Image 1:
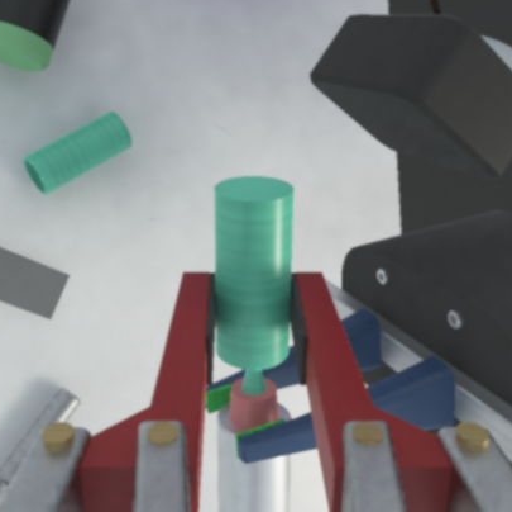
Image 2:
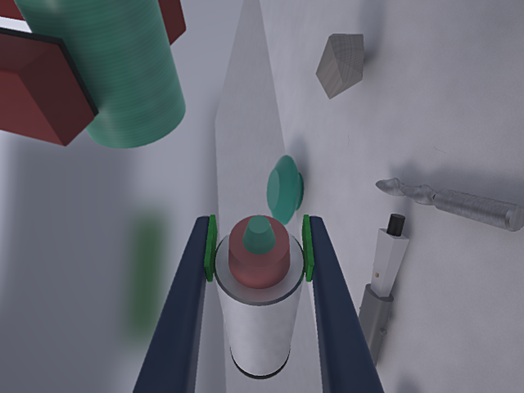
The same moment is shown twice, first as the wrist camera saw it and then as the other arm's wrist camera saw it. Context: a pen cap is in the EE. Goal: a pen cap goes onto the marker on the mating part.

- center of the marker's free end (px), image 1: x=254, y=369
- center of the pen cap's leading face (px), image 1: x=252, y=349
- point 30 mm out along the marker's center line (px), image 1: x=254, y=267
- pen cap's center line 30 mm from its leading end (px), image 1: x=253, y=230
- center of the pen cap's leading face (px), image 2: x=137, y=115
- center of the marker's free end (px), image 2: x=258, y=224
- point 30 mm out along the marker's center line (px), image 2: x=257, y=98
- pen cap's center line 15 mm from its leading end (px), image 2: x=103, y=31
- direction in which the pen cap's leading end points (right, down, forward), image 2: [0.06, 0.63, 0.78]
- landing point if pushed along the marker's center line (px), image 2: x=160, y=184
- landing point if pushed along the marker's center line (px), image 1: x=252, y=419
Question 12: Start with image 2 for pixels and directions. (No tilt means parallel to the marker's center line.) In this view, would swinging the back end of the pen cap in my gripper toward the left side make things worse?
Yes
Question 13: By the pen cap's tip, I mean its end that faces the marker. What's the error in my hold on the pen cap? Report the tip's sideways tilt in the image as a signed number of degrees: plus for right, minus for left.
3°
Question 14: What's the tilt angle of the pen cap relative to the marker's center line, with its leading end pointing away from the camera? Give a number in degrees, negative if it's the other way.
-2
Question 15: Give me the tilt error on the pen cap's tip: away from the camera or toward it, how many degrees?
Toward the camera, 2°
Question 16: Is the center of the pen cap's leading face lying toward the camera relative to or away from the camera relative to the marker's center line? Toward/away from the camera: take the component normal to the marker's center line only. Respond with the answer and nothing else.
away
